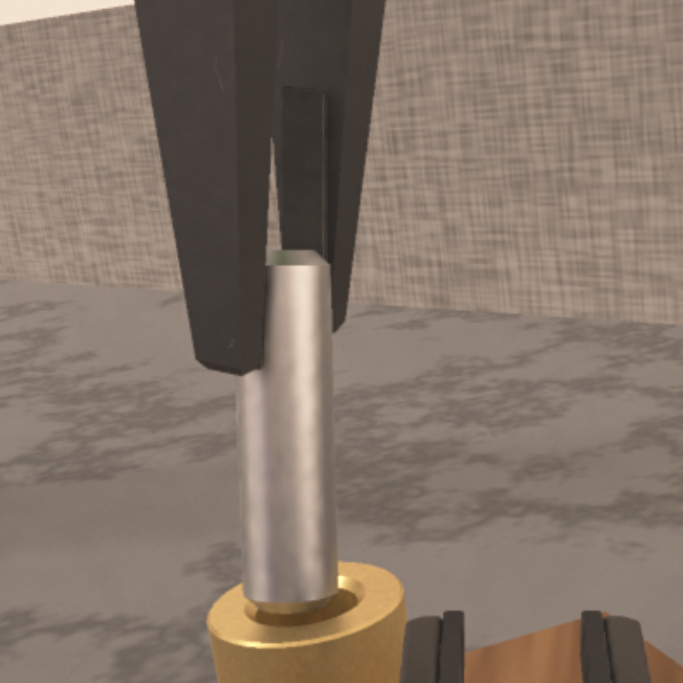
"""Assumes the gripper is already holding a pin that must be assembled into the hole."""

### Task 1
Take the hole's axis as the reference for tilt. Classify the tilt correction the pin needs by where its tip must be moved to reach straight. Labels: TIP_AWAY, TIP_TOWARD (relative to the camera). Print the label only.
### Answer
TIP_AWAY
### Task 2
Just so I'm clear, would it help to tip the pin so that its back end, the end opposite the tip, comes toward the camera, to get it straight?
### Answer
Yes
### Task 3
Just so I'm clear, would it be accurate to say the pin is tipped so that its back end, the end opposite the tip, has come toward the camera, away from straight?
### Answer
No
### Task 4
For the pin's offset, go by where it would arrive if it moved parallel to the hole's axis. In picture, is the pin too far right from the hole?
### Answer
No
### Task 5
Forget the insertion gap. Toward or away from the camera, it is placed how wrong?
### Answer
Too much toward the camera
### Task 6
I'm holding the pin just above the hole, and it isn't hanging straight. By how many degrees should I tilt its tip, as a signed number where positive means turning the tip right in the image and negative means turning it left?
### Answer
7°
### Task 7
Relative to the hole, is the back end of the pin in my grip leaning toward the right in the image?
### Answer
Yes
